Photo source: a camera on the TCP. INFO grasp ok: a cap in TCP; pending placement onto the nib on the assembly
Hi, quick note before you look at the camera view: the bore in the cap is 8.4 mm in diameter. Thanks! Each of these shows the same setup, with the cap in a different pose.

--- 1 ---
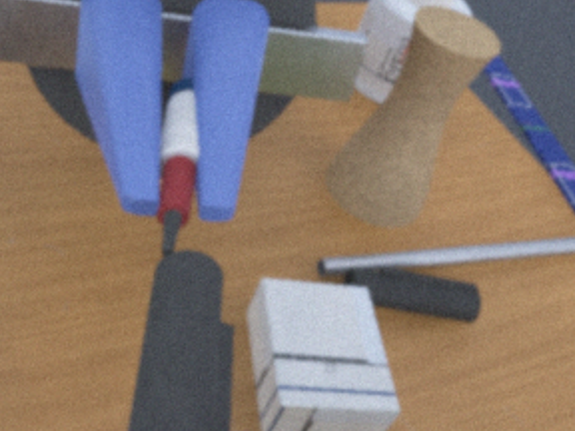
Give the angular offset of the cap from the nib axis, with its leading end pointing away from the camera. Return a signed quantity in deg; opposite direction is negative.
0
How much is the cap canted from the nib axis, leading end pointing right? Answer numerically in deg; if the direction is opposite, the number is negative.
0
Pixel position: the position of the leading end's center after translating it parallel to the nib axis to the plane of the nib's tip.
x=190, y=262
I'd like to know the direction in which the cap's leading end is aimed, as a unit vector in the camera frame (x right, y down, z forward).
[0.02, -0.55, 0.84]
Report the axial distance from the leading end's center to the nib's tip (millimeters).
3 mm

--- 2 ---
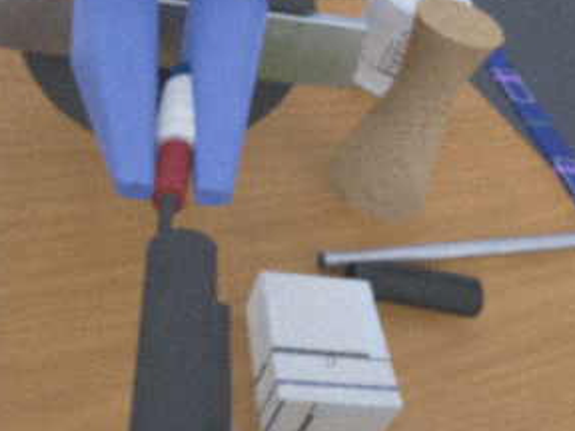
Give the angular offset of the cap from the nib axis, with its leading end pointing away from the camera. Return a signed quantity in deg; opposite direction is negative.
-10
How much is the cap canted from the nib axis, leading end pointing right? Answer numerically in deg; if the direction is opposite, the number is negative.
-3
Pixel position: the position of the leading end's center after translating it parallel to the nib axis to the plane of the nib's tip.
x=183, y=243
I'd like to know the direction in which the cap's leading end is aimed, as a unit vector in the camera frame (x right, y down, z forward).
[-0.01, -0.69, 0.73]
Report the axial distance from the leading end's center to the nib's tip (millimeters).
2 mm

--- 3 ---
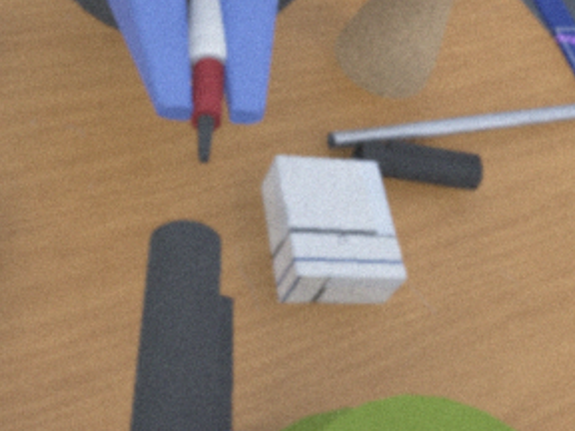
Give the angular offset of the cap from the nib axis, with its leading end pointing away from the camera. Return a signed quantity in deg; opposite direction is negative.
-3
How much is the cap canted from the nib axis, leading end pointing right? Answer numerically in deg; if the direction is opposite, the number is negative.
0
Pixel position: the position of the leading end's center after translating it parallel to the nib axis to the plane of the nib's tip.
x=191, y=154
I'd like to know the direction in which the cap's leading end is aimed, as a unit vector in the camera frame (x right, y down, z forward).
[0.01, -0.74, 0.67]
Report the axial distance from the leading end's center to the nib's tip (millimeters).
21 mm

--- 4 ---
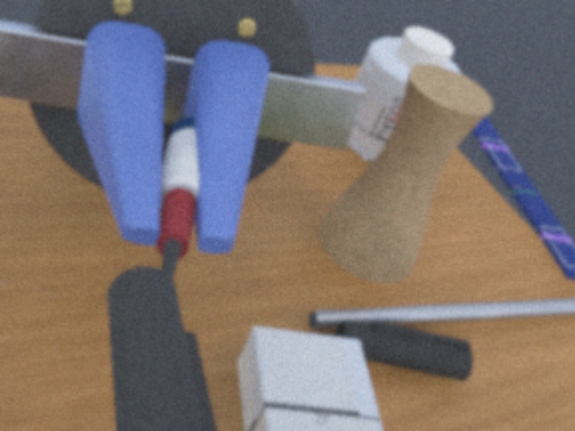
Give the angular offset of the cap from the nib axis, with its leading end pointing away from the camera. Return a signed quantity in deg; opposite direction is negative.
3
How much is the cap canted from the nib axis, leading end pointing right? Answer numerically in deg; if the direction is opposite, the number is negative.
-12
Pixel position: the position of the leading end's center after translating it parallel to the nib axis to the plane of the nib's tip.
x=142, y=288
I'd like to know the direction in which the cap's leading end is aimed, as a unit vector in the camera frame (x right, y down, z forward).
[-0.19, -0.45, 0.87]
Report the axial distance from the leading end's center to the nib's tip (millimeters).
1 mm

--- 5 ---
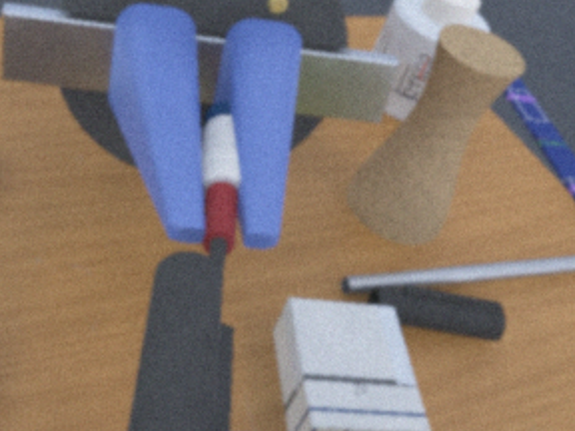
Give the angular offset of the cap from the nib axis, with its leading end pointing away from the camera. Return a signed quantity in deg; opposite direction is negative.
0
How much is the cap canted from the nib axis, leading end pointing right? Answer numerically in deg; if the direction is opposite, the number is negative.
0
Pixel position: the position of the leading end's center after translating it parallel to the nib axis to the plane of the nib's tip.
x=189, y=273
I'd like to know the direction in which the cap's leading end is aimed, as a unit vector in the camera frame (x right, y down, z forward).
[0.02, -0.54, 0.84]
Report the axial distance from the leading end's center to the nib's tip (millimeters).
1 mm

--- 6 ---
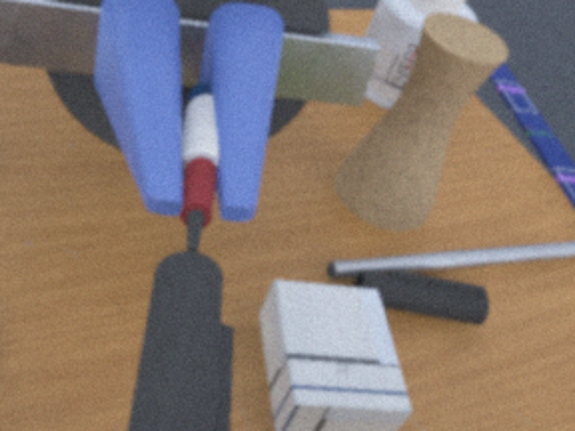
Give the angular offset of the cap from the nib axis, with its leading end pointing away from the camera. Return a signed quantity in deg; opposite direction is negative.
0
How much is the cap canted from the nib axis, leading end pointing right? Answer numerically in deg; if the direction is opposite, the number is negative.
0
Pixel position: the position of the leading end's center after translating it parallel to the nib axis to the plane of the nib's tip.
x=191, y=252
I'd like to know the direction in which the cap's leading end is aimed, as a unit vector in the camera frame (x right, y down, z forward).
[0.02, -0.54, 0.84]
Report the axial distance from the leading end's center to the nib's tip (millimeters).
7 mm

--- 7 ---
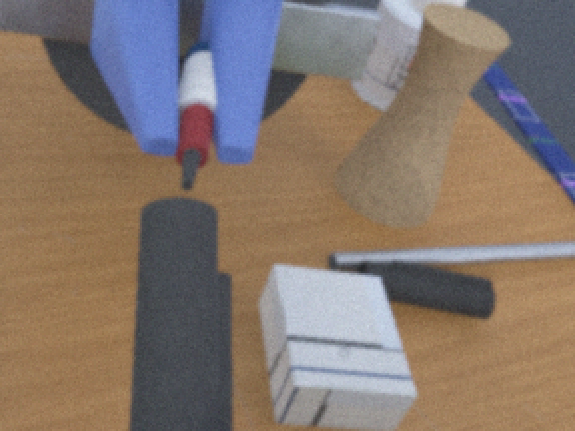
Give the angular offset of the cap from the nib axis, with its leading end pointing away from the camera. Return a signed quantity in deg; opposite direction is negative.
-34
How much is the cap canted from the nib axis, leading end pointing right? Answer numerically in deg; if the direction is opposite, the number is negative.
-7
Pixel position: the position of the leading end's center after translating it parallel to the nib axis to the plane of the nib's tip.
x=186, y=168
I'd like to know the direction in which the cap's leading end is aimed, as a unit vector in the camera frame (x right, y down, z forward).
[-0.01, -0.89, 0.45]
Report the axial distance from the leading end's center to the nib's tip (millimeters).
14 mm

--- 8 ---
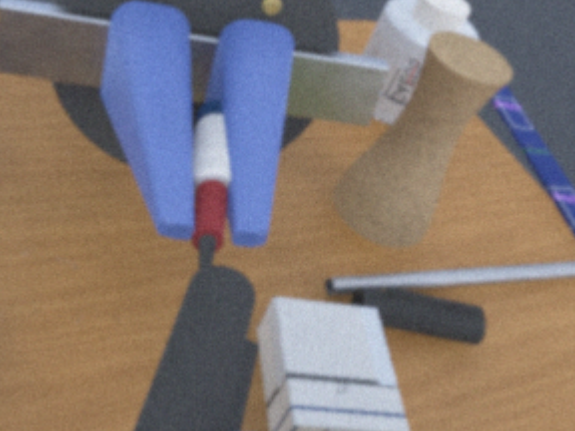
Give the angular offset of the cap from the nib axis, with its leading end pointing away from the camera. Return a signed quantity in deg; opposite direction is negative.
5
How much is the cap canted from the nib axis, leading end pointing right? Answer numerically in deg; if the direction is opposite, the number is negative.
9
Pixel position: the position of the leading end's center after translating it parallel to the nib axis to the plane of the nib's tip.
x=222, y=280
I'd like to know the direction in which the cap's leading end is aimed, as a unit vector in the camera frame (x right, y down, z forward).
[0.17, -0.45, 0.88]
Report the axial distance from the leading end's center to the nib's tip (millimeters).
3 mm
